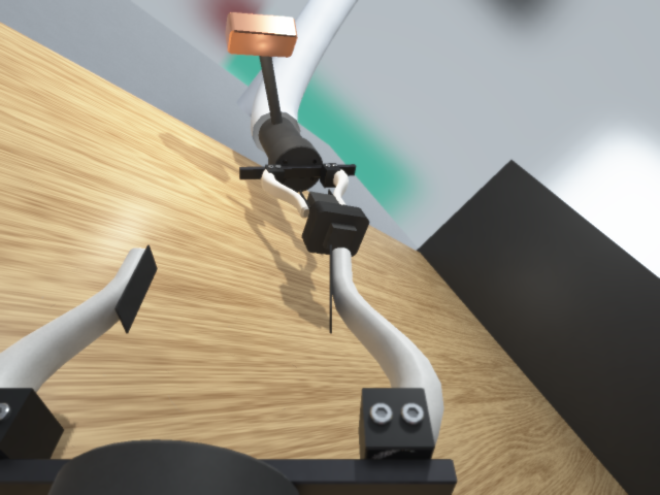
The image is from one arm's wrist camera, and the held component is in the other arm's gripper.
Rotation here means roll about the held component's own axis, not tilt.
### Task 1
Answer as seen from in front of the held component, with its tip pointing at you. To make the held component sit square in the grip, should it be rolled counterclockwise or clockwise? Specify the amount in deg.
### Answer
12° counterclockwise
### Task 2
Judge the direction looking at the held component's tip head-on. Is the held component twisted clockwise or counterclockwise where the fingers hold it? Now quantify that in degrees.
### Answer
12° clockwise
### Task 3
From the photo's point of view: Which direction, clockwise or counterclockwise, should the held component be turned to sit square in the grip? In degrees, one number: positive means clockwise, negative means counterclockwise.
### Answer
-12
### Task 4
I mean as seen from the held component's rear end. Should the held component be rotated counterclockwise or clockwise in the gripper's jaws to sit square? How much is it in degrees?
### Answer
12° clockwise
